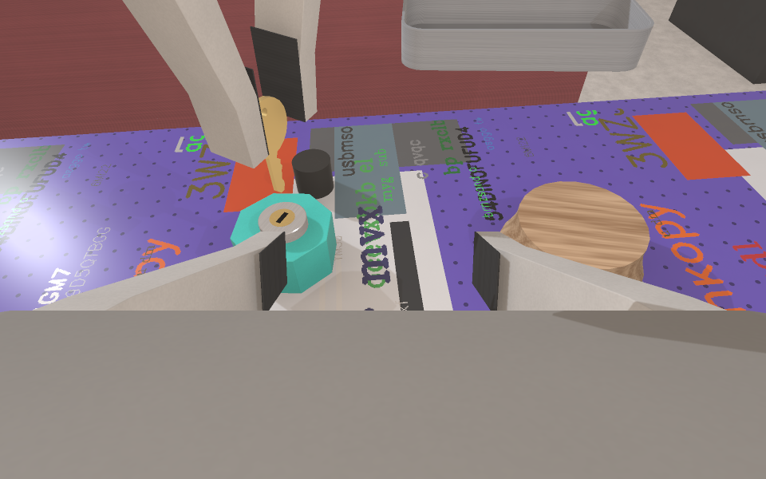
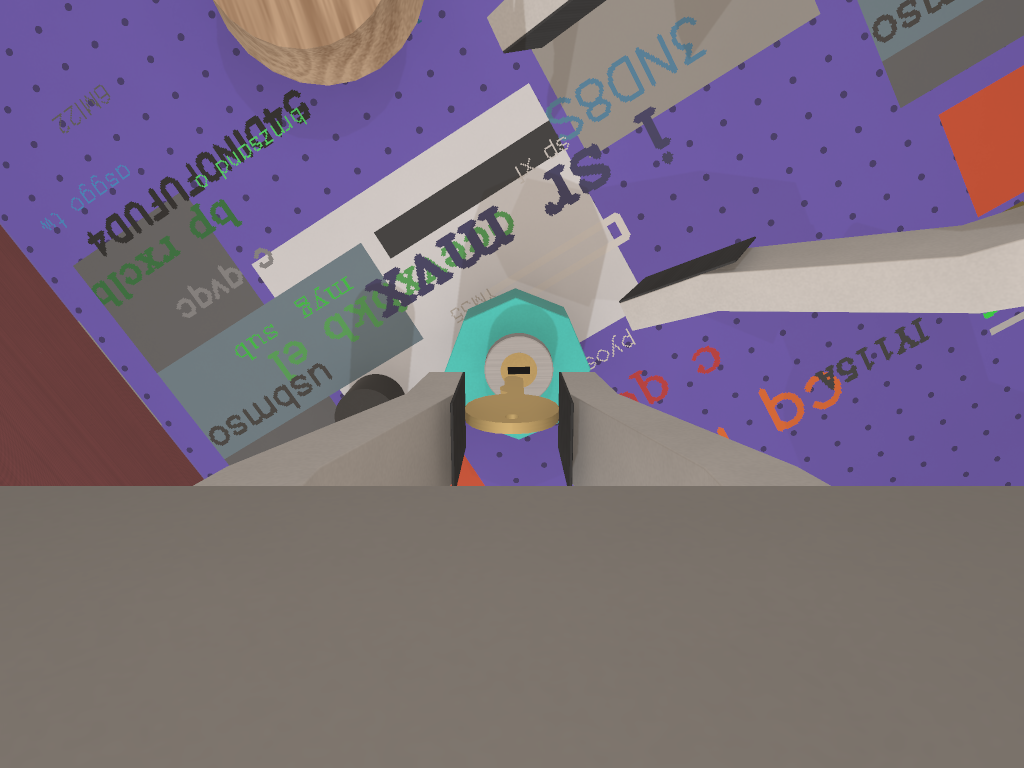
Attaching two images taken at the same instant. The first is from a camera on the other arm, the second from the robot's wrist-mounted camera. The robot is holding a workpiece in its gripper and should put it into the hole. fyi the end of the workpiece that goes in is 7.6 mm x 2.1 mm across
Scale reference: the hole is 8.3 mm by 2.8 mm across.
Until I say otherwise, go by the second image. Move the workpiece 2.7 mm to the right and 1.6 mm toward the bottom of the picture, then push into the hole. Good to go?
Yes. It's already straight, so go ahead.

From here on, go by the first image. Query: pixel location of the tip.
(281, 190)

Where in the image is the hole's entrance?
(282, 217)

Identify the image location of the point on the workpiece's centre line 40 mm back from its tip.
(263, 121)

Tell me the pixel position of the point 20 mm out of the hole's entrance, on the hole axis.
(274, 188)

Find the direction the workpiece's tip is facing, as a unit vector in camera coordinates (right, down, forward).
[0.03, 0.68, 0.73]

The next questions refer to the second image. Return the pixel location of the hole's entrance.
(518, 370)

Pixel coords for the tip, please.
(511, 378)

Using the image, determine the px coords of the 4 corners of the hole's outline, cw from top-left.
(507, 367), (530, 366), (530, 373), (507, 374)

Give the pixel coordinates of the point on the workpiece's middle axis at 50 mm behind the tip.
(512, 428)

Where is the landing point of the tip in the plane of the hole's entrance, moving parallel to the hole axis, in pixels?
(511, 366)

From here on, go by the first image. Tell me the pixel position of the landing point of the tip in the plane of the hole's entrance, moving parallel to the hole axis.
(287, 215)

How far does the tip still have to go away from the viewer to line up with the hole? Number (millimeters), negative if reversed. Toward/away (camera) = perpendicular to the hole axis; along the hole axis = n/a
-0.8

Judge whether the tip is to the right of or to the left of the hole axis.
Right

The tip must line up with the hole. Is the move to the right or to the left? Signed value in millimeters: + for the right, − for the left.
-3.0
